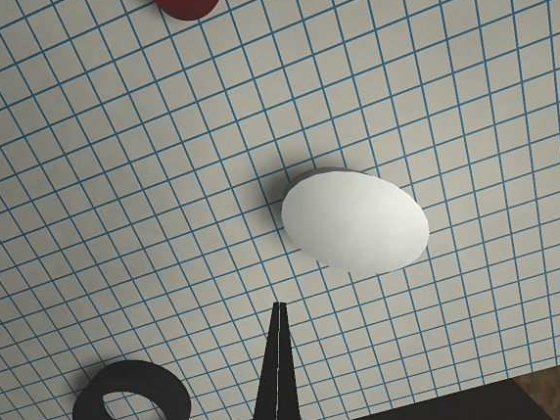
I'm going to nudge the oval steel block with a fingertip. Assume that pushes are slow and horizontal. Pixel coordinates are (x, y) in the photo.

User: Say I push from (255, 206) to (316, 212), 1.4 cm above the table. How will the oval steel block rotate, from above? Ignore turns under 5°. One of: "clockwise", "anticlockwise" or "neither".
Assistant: neither
